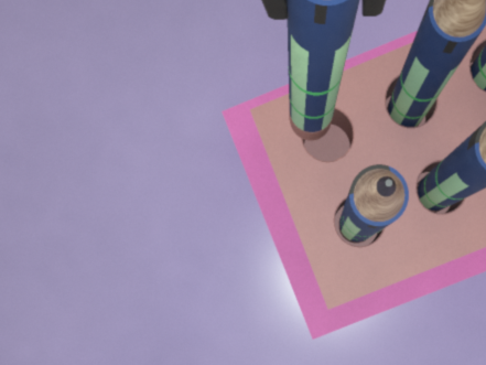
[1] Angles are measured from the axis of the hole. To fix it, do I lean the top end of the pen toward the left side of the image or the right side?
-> Left side
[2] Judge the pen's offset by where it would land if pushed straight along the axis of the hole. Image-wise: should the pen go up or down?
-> Down
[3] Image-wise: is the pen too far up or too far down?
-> Too far up
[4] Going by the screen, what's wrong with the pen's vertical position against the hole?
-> It's high
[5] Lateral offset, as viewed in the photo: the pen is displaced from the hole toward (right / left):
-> Left
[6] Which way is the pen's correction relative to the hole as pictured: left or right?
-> Right
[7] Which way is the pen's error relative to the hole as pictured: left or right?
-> Left
